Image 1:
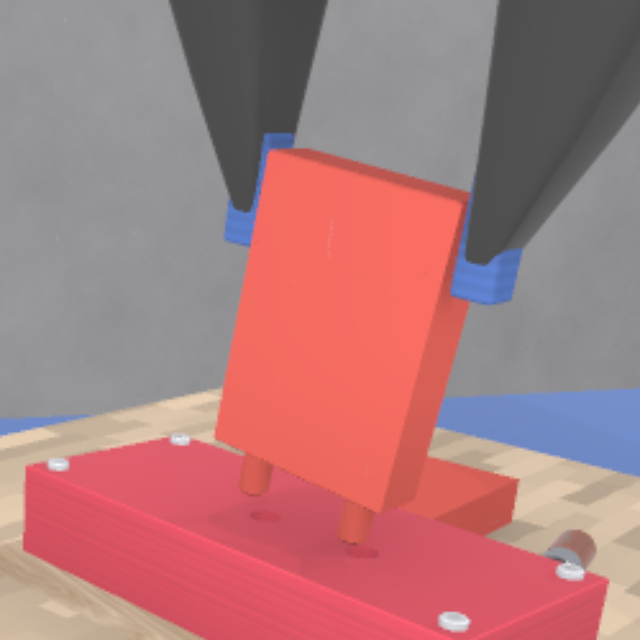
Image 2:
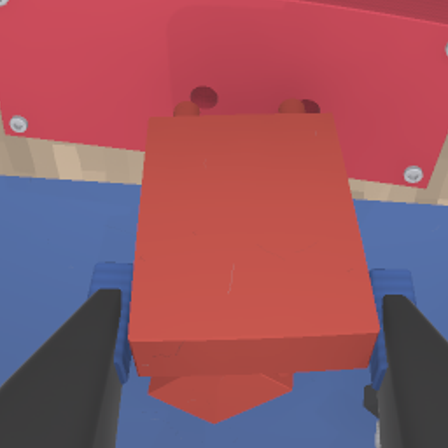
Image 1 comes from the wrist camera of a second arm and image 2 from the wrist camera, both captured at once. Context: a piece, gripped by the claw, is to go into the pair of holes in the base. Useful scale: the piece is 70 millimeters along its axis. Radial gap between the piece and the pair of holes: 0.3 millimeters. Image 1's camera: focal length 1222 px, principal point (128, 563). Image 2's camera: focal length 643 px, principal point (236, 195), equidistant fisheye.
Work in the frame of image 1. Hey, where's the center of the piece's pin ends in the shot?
(300, 514)
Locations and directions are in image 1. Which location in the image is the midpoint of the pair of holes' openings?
(311, 533)
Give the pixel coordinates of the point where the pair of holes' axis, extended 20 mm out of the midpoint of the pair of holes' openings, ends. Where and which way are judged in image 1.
(322, 440)
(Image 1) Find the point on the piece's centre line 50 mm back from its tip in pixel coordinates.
(355, 278)
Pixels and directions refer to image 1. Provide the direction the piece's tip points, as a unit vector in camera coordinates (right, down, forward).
[-0.15, 0.88, 0.45]
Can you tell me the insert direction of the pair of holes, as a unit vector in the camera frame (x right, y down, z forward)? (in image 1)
[-0.05, 0.93, 0.37]
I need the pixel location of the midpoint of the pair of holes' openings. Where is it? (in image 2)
(255, 104)
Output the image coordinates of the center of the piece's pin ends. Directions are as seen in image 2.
(239, 108)
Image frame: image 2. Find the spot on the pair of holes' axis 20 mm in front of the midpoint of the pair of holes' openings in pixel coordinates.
(248, 156)
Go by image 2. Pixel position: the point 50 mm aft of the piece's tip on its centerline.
(249, 269)
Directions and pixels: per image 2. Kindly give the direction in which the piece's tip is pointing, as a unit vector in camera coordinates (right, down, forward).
[-0.03, -0.71, 0.71]
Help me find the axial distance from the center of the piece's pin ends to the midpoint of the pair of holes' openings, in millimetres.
3.1 mm
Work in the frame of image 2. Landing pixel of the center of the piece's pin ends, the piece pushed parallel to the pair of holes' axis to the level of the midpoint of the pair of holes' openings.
(240, 101)
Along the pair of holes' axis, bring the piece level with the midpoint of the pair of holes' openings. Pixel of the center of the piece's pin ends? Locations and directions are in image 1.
(298, 528)
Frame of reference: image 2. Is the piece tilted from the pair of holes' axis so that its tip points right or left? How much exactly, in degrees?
left, 8 deg
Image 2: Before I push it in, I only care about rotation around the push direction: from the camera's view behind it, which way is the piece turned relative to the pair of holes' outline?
Counterclockwise
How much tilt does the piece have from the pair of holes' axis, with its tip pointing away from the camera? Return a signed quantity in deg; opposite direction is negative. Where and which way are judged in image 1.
5
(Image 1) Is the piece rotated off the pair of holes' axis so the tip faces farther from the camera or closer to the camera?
farther
